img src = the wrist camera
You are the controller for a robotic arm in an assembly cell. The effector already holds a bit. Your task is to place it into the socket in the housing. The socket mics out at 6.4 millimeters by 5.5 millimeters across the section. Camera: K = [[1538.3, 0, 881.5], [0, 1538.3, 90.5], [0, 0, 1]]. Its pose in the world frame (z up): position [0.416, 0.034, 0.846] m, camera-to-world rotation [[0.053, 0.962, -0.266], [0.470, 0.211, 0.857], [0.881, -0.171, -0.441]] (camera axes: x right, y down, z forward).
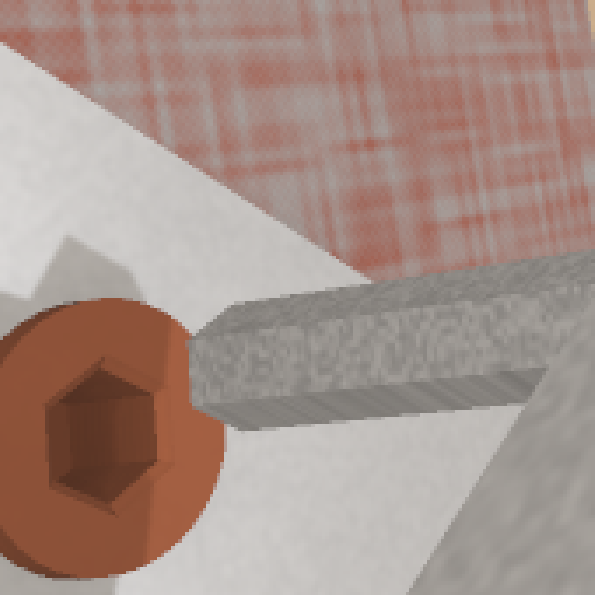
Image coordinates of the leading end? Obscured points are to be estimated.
[231, 368]

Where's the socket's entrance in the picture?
[112, 434]

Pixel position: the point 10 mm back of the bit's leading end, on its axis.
[391, 347]

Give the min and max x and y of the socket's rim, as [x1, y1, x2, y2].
[56, 370, 165, 500]

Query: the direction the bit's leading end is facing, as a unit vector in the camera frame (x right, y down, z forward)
[-0.88, 0.17, 0.44]

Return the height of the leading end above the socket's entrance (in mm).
6.5 mm

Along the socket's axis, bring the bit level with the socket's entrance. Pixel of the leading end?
[136, 380]

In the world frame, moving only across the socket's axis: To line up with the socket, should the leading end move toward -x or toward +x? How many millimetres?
+x, 2.6 mm

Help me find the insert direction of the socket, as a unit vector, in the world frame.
[0.00, 0.00, -1.00]

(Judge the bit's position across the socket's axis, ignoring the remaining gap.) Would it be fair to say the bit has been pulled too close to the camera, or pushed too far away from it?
pushed

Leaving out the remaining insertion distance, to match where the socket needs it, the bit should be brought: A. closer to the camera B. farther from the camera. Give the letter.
A

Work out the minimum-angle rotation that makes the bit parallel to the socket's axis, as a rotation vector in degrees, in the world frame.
[0, 0, 0]
